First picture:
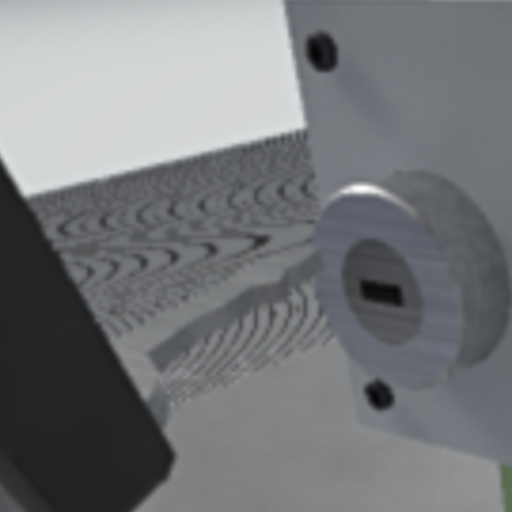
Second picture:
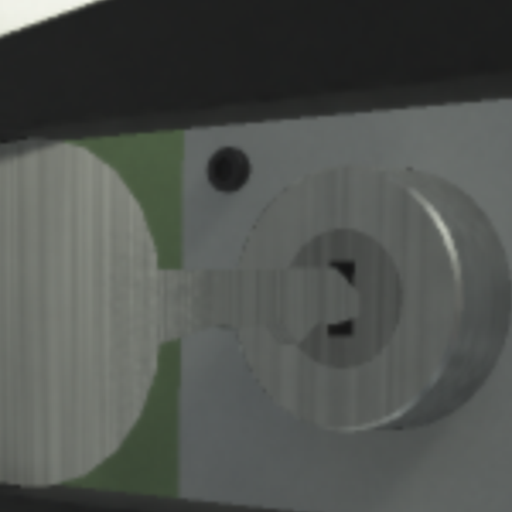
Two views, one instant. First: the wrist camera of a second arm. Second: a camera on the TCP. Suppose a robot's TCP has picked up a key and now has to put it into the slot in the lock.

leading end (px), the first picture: (315, 257)
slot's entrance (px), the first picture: (381, 293)
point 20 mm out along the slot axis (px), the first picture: (238, 351)
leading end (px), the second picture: (349, 305)
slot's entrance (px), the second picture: (341, 298)
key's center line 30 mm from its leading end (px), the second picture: (89, 311)
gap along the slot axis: 9 mm
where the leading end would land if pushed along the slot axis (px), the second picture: (406, 305)
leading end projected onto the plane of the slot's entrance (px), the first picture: (376, 235)
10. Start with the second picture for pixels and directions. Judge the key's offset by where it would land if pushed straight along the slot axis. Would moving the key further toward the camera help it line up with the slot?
No
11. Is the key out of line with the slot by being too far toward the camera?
Yes
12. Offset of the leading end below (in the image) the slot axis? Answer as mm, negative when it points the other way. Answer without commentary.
1
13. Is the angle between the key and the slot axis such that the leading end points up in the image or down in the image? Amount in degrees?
up, 1 deg
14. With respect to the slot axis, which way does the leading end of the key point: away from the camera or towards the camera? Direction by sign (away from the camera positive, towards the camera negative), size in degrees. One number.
-7
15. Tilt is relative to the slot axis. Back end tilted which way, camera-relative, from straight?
Away from the camera.
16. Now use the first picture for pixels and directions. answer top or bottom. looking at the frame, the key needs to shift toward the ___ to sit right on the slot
bottom
